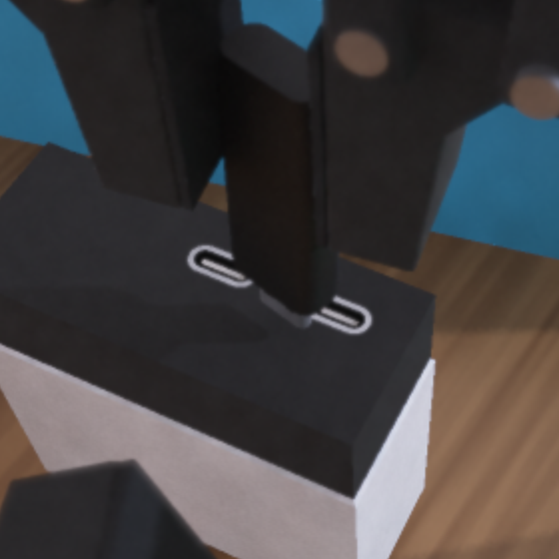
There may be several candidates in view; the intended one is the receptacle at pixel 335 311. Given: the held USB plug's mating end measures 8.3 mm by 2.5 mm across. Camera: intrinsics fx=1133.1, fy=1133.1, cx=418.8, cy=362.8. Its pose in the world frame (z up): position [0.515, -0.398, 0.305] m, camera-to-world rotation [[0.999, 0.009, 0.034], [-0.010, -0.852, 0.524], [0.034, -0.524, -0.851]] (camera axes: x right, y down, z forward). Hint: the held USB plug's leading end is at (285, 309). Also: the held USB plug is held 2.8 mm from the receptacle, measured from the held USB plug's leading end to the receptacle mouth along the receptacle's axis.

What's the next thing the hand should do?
Tilt the held USB plug's upper end 3° left, pivoting on its tip. Roll it 14° counterclockwise, as seen from its upper end. Shift the held USB plug 6.6 mm right and 0.9 mm to the far side. Then guide it straight in.
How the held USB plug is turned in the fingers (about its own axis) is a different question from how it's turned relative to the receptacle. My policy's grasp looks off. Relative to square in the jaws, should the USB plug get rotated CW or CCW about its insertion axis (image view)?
CCW
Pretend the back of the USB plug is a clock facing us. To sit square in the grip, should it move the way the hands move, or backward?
It should move backward, 22°.
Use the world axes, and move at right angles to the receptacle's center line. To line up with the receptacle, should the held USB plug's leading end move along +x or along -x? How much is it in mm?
+x, 6.5 mm
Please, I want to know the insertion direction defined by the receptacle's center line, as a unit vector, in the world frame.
[0.00, 0.00, -1.00]
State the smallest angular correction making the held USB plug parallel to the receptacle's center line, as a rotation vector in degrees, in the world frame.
[1, -3, 0]
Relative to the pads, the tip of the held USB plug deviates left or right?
Left
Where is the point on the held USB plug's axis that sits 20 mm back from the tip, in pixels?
(282, 211)
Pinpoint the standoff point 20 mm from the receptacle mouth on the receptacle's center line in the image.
(330, 219)
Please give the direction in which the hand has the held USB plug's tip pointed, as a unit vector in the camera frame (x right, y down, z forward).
[-0.08, 0.54, 0.84]
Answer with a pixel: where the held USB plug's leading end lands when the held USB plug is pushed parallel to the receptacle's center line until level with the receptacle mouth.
(287, 321)
